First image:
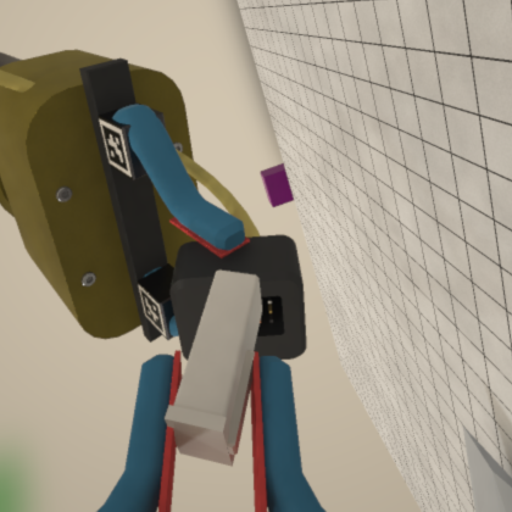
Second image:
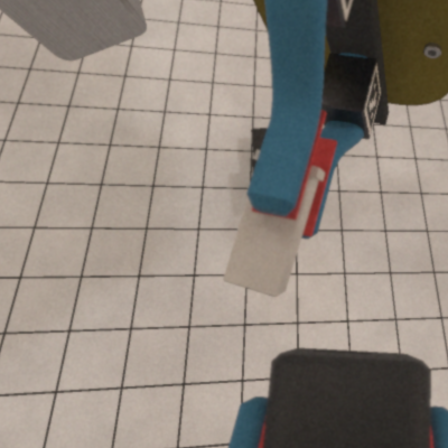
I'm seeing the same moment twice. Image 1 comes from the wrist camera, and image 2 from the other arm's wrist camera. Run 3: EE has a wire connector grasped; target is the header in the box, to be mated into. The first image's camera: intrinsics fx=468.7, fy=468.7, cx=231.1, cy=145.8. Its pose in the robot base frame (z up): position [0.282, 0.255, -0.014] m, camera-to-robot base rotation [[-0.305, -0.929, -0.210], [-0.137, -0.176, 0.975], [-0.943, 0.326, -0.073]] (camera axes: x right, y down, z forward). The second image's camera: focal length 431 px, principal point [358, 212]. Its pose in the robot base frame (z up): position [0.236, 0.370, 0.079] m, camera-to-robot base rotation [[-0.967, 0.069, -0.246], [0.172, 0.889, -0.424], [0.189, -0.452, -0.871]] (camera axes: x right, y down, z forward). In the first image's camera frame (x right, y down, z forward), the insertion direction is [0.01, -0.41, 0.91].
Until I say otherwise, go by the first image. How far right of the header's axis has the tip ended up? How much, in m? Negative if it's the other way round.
-0.005
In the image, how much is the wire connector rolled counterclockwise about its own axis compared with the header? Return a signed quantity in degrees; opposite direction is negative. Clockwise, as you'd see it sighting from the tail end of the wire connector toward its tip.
-2
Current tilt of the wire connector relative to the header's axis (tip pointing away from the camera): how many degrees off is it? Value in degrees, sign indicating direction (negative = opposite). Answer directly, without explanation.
-15
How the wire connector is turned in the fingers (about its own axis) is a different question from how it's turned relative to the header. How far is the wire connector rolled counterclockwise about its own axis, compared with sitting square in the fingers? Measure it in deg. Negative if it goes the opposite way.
8
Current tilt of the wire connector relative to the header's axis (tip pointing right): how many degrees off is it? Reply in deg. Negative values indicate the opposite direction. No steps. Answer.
14
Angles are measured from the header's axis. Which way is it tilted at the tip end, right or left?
right
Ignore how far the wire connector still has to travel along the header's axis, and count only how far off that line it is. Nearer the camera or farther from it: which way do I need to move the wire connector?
Farther from it.
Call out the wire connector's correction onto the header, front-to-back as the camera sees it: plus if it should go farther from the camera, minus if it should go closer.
+19 mm
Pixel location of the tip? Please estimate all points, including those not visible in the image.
[240, 290]
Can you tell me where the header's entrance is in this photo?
[264, 316]
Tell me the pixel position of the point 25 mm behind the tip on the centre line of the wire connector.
[205, 423]
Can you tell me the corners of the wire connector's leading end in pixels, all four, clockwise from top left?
[215, 268], [258, 274], [262, 310], [222, 304]
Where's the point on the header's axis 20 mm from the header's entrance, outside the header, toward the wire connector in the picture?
[269, 390]
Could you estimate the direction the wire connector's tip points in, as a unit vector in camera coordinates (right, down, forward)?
[0.24, -0.62, 0.75]
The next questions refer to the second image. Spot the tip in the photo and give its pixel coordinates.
[255, 286]
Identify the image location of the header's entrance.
[342, 351]
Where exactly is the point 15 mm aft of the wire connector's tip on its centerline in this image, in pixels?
[275, 219]
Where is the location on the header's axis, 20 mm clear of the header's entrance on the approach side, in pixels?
[348, 259]
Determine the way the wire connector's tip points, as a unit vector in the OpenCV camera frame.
[-0.28, 0.96, -0.01]
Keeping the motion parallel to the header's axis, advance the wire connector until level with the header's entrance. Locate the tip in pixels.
[248, 347]
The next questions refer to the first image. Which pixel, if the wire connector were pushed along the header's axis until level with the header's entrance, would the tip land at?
[239, 251]
